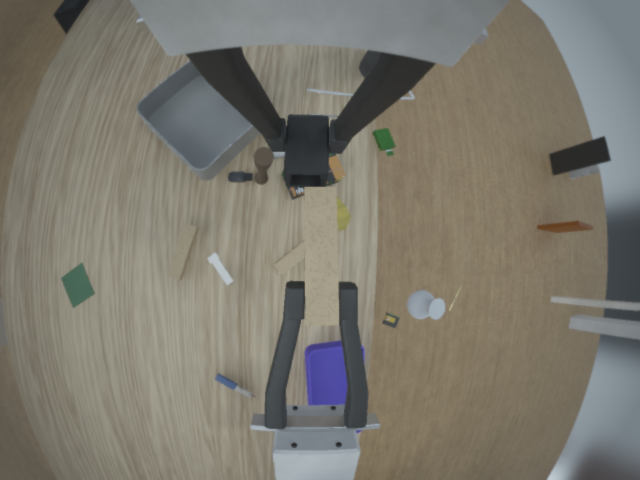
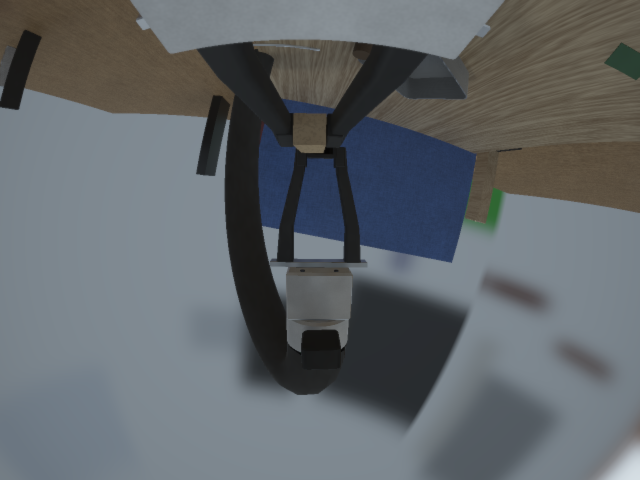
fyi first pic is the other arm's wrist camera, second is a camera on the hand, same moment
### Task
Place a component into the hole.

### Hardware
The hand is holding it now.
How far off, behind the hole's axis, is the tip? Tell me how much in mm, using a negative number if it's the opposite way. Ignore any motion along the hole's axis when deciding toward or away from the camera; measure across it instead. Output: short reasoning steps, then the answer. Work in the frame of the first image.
Tip at [319, 191], hole at [305, 180]
Gap along the axis ≈ 7.4 mm
Pushed straight in, it lands at [319, 181]
Its miss has a component of 0.2 px away from the viewer
Scale that way ≈ 0.54 px/mm
Offset = 0.2 / 0.54 = 0.4 mm
Answer: +0.4
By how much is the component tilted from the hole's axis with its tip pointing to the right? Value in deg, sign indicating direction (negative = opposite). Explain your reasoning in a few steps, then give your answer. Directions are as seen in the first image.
Tip at [319, 191]
50 mm back along its center line: [320, 268]
If it were straight, that would be at [318, 268]
The difference has a component of 2.5 px to the right
At about 1.59 px/mm, that's 2.5 / 1.59 = 1.6 mm
Its rear end leans asin(1.6 / 50) = 2° that way, so its tip points to the left
Answer: -2
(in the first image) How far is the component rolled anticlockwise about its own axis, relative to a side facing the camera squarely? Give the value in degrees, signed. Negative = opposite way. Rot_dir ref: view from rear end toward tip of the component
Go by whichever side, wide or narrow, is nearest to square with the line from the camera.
-4
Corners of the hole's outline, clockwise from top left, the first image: [289, 174], [322, 175], [320, 186], [291, 185]
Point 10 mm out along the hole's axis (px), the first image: [305, 195]
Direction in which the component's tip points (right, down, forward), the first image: [-0.01, -0.99, 0.13]
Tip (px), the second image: [312, 142]
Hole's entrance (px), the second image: [322, 143]
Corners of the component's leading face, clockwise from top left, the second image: [302, 131], [323, 132], [323, 153], [301, 152]
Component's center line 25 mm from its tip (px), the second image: [311, 139]
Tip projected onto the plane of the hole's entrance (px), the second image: [312, 142]
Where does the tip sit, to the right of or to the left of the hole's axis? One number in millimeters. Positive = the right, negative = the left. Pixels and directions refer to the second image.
-9.2
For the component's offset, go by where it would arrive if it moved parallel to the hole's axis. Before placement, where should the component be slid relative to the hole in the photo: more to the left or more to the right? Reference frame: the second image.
It should be slid more to the right.
